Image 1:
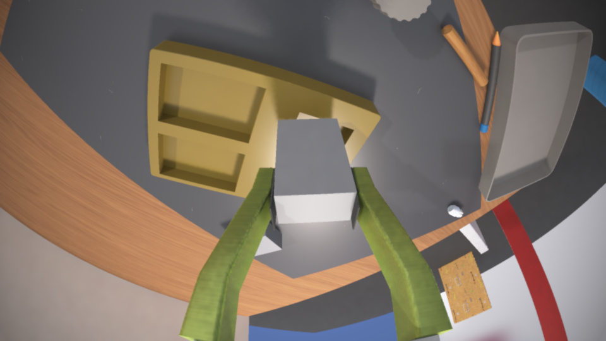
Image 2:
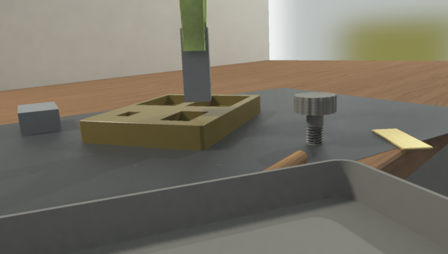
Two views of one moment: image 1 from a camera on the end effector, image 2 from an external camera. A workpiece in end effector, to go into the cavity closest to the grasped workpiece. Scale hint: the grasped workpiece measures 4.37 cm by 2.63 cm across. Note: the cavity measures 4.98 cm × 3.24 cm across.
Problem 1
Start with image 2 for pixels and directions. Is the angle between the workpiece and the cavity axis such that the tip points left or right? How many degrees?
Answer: 0.0°

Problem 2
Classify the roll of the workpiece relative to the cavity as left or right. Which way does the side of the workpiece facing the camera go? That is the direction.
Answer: Right

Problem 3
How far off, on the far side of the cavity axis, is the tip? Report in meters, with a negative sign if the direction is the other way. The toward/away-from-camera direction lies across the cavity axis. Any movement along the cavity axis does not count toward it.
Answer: 0.0107

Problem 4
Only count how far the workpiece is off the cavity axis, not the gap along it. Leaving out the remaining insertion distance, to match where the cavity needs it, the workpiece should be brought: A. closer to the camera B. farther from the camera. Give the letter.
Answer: A

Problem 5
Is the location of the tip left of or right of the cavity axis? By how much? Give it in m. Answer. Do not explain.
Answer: 0.0153 m right

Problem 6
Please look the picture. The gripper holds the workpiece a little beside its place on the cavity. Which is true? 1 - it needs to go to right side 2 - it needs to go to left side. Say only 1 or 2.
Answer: 2
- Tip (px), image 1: (307, 133)
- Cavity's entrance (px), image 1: (320, 136)
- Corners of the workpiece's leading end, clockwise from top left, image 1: (277, 119), (337, 118), (334, 145), (280, 147)
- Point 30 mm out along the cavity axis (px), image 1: (324, 159)
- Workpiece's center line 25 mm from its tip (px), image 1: (309, 154)
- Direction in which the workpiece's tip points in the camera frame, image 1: [-0.05, -0.70, 0.71]
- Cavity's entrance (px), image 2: (184, 115)
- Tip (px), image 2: (198, 98)
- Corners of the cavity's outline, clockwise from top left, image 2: (158, 120), (181, 110), (208, 111), (188, 121)
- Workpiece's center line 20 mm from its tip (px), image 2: (197, 79)
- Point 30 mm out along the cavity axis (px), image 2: (183, 86)
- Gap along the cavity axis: 0.0152 m
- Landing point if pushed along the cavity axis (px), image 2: (199, 113)
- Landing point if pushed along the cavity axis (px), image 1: (306, 122)

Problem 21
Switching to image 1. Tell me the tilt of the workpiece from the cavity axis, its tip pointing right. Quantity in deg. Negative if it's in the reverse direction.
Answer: 0.0

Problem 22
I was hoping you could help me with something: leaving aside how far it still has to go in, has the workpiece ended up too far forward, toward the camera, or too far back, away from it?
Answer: forward
